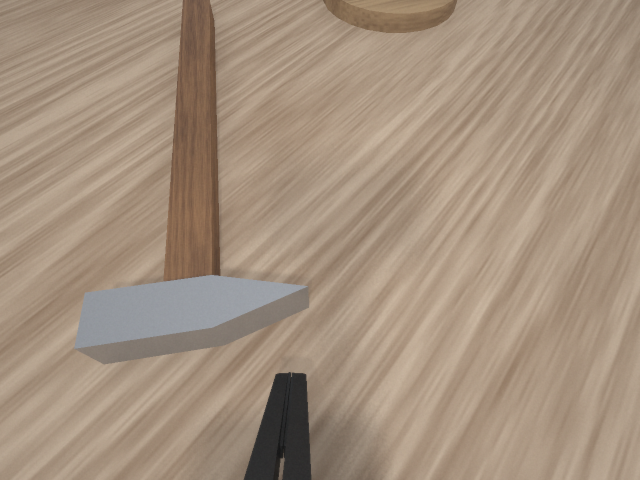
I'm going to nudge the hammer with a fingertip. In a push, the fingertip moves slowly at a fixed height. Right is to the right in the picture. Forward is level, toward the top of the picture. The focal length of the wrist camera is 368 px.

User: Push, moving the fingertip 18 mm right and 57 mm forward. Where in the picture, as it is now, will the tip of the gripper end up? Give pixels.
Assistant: [337, 239]

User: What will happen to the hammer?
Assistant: It slides along with almost no turn.

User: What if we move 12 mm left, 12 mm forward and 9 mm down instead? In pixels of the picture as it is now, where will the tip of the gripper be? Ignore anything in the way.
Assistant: [262, 350]

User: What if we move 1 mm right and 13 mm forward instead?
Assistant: [295, 341]

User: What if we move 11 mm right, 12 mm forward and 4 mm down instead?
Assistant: [324, 345]
